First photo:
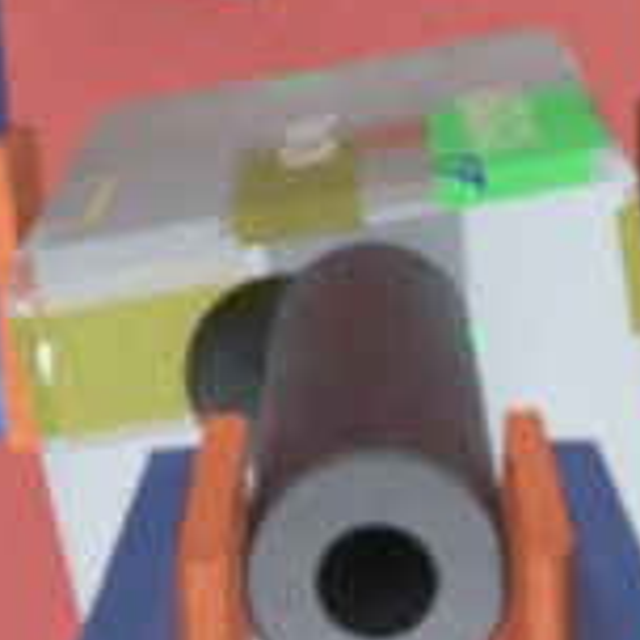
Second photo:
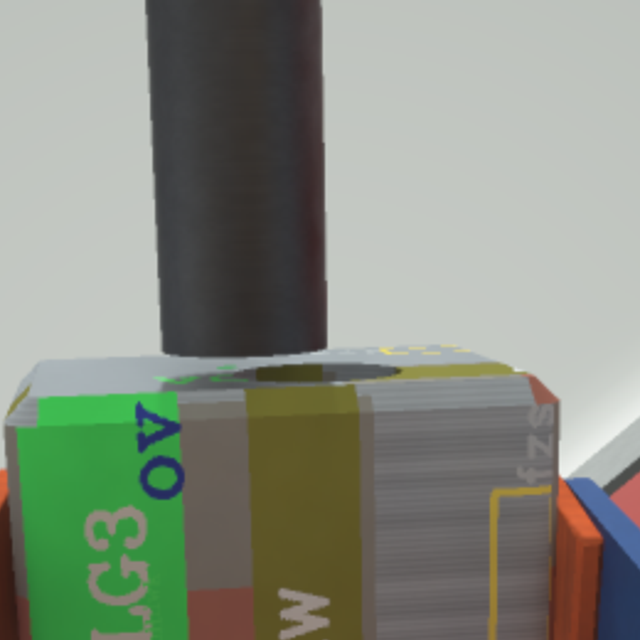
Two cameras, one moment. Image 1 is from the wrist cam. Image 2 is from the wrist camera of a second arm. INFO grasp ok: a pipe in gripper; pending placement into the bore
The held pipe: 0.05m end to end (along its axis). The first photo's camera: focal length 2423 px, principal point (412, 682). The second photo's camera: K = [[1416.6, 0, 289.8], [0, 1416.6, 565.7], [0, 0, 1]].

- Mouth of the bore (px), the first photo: (287, 375)
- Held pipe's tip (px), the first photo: (372, 342)
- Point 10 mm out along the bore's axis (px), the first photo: (283, 414)
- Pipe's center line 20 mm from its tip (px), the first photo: (374, 421)
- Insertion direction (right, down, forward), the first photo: [-0.02, -0.38, 0.92]
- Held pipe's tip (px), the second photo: (244, 349)
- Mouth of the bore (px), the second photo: (317, 372)
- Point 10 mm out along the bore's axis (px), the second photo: (315, 259)
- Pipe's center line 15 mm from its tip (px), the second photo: (239, 172)
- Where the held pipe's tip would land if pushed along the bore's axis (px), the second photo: (245, 377)
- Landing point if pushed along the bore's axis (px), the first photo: (372, 333)
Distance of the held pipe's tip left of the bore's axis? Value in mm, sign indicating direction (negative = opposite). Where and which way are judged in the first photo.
-6
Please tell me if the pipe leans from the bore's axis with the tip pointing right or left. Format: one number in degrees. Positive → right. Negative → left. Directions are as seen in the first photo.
0.0
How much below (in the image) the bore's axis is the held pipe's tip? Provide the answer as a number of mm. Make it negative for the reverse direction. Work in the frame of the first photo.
-3
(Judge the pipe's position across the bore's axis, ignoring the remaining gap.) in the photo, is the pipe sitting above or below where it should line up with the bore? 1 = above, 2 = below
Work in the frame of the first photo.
1
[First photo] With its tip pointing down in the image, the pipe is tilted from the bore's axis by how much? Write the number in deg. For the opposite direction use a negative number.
0.0
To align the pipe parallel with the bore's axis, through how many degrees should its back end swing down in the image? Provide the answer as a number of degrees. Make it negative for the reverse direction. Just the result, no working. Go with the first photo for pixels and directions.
0.0
